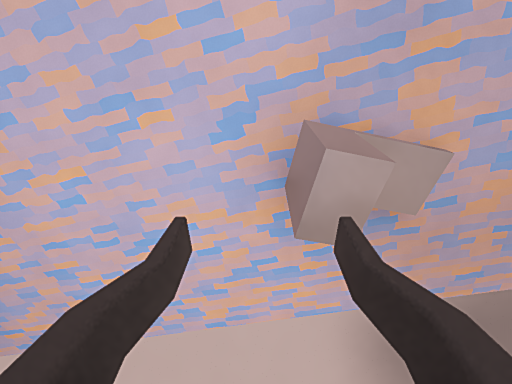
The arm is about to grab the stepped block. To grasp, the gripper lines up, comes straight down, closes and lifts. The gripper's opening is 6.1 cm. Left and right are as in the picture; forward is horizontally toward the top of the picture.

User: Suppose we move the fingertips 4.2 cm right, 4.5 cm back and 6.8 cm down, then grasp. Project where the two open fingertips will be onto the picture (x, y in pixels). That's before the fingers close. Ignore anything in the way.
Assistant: (276, 226) and (357, 226)

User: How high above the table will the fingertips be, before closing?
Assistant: 3.2 cm

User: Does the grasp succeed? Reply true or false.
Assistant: false
